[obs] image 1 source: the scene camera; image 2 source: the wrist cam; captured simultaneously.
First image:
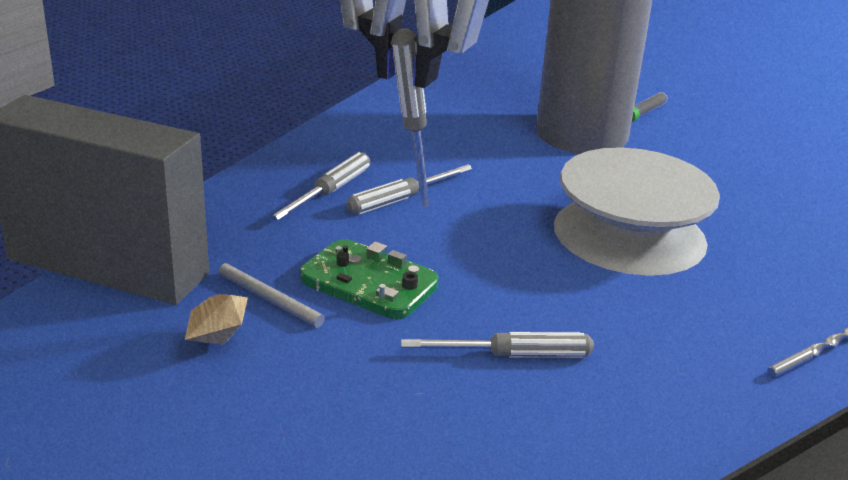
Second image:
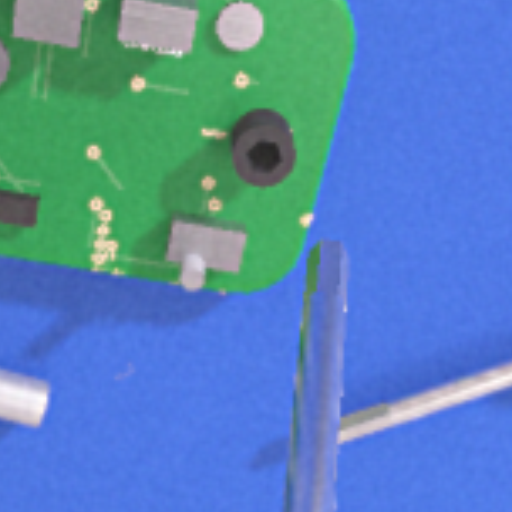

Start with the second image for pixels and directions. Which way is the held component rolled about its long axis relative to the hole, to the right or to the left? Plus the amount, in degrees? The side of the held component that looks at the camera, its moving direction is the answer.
4 degrees left
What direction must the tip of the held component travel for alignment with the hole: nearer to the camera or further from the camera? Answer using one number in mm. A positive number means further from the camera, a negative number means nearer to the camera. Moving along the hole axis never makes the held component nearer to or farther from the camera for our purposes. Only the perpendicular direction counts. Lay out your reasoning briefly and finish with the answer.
The second image: leading end at (328, 254), hole at (264, 157)
The first image: leading end at (425, 205), hole at (410, 276)
Let g be the gap along the axis, d the offset away from the second image's camera, and s the offset to the right in the second image
s ≈ 5.4 mm
In the second image it looks 11.0 mm out along the axis: 0.39 g + 0.92 d - 0.04 s = 11.0
In the first image it looks 38.3 mm out along the axis: 0.83 g - 0.55 d - 0.05 s = 38.3
Solving: g = 42.6 mm, d = -5.9 mm
Final answer: 5.9
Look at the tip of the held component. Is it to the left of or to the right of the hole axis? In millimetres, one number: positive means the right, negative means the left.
5.4
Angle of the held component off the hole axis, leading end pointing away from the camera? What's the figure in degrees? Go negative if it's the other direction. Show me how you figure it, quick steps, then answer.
Leading end at (328, 254)
30 mm back along its center line: (313, 439)
If it were straight, that would be at (362, 412)
The difference has a component of 20.1 px further from the camera
At about 9.27 px/mm, that's 20.1 / 9.27 = 2.2 mm
Its back end leans asin(2.2 / 30) = 4° that way, so its leading end points nearer to the camera
Final answer: -4
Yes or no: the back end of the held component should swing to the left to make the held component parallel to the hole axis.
no
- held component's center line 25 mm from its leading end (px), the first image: (420, 165)
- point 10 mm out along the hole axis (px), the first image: (411, 260)
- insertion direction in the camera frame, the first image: [-0.06, 0.85, 0.52]
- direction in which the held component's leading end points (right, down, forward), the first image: [0.11, 0.82, 0.56]
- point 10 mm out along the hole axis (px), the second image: (268, 188)
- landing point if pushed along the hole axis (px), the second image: (296, 106)
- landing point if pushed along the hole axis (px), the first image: (421, 271)
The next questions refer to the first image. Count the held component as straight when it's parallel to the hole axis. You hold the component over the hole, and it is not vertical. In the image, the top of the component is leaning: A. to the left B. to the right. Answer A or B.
A
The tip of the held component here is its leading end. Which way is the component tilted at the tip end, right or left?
Right
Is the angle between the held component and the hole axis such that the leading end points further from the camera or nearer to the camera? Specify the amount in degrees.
3 degrees further
